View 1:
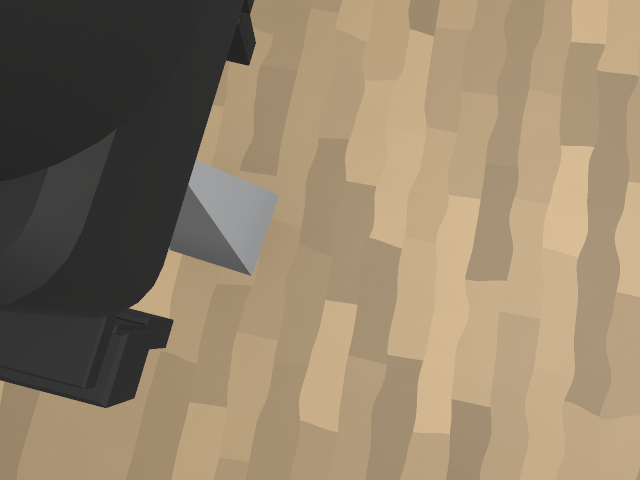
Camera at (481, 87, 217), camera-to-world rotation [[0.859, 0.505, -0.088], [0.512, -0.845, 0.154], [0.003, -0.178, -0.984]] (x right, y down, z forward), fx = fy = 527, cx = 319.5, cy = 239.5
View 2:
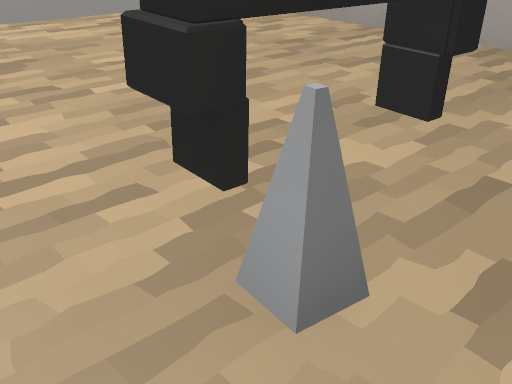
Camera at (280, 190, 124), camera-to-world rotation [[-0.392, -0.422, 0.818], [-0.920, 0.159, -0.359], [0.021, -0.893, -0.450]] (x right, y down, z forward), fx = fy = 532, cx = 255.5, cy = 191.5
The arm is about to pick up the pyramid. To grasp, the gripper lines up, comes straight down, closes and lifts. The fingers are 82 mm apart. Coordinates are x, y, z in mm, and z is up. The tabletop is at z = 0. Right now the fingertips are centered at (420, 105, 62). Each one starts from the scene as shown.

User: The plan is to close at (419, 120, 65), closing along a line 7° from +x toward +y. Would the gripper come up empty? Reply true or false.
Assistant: false

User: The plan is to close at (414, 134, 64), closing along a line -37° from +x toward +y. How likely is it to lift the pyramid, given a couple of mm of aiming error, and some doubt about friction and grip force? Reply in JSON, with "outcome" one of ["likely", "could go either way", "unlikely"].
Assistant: {"outcome": "unlikely"}

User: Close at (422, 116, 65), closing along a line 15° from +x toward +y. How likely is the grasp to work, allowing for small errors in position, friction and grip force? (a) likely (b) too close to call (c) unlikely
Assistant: a

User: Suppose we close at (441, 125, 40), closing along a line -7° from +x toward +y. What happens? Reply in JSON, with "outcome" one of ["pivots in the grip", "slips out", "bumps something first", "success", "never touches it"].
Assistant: {"outcome": "slips out"}

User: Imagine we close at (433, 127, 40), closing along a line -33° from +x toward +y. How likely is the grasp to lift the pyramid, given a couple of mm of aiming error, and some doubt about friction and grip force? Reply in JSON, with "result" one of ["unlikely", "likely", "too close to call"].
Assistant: {"result": "unlikely"}

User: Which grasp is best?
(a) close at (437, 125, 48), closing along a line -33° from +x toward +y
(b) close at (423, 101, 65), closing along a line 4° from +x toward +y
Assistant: (b)
